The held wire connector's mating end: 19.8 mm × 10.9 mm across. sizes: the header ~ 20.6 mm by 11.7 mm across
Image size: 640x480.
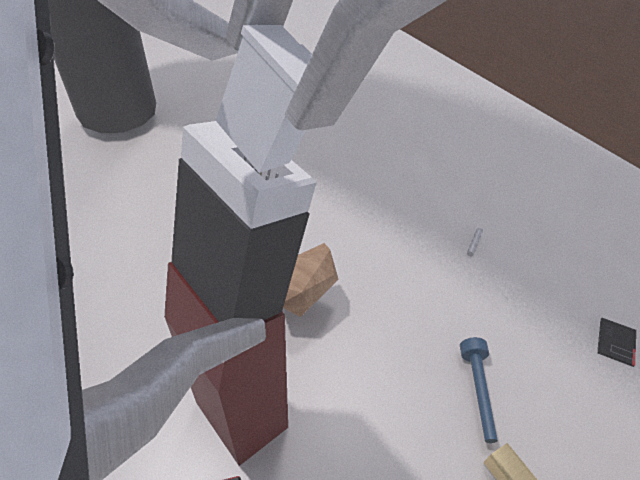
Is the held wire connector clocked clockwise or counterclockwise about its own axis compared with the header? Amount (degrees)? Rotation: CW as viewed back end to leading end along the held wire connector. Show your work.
Across its leading end, its midline runs from [231, 118] to [274, 168]
Matched to the header, that would run from [234, 117] to [271, 169]
So it's rolled about 6° counterclockwise
=> Counterclockwise, 6 degrees
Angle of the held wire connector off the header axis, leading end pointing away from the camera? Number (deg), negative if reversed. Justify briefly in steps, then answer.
If it were straight, the held wire connector would be seen about 62° from end-on
It's seen about 51° from end-on
Its back end leans 62 - 51 = 11° closer to the camera, so its leading end points farther from the camera
=> 11
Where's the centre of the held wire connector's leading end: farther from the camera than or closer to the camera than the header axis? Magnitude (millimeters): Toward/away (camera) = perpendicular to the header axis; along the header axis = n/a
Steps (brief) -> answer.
Leading end at [252, 142], header at [262, 160]
Gap along the axis ≈ 20.3 mm
Pushed straight in, it lands at [241, 203]
Its miss has a component of 45.4 px closer to the camera
Scale that way ≈ 1.71 px/mm
Offset = 45.4 / 1.71 = 26.5 mm
=> Closer, 26.5 mm
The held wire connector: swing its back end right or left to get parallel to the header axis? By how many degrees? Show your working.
Leading end at [252, 142]
20 mm back along its center line: [277, 82]
If it were straight, that would be at [265, 71]
The difference has a component of 14.4 px right
At about 4.17 px/mm, that's 14.4 / 4.17 = 3.5 mm
Its back end leans asin(3.5 / 20) = 10° that way, so its leading end points left
=> Left, 10 degrees
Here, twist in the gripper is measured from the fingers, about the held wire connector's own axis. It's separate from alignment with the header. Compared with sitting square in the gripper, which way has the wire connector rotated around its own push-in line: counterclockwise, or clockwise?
It has rotated counterclockwise, by 6 degrees.
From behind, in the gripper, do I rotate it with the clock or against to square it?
with
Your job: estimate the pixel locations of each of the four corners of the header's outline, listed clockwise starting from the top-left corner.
[231, 148], [258, 143], [294, 173], [266, 180]
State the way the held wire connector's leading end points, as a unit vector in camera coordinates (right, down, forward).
[-0.40, 0.58, 0.71]
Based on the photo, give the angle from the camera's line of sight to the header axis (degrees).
60 degrees
